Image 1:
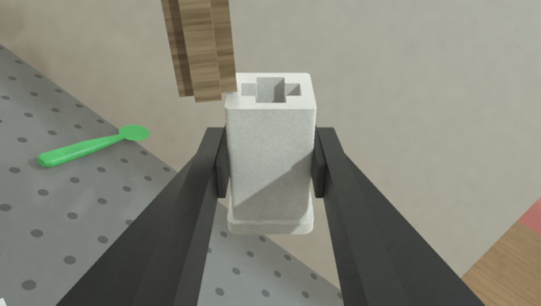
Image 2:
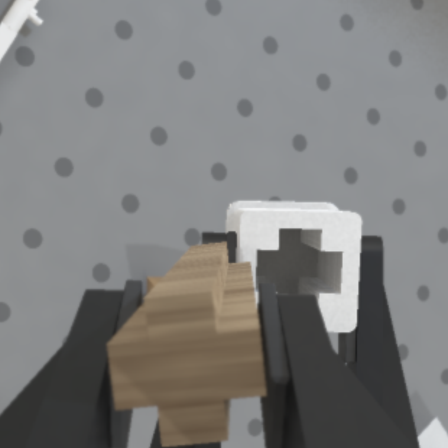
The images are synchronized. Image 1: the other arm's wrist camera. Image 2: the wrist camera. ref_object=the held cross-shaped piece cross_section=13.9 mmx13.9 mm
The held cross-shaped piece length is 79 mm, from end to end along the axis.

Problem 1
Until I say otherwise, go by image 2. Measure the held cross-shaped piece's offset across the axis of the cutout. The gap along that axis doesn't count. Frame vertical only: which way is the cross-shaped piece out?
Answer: Toward the bottom

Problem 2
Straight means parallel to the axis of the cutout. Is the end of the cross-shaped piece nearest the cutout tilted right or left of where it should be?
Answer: right

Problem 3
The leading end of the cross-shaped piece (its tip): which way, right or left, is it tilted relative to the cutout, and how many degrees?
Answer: Right, 2°

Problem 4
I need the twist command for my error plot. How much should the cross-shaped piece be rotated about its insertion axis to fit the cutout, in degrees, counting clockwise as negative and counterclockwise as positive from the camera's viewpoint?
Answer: -8°

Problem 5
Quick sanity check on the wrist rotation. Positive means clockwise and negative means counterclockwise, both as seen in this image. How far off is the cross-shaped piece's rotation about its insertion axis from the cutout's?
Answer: -8°

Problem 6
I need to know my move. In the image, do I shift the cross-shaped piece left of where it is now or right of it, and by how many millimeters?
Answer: Right of it, 15.2 mm

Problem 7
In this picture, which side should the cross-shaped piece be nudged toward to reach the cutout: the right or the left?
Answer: It should be nudged toward the right.

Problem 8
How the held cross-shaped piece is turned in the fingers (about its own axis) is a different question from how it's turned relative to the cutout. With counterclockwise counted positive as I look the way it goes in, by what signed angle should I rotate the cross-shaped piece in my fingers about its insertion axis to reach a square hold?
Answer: -8°
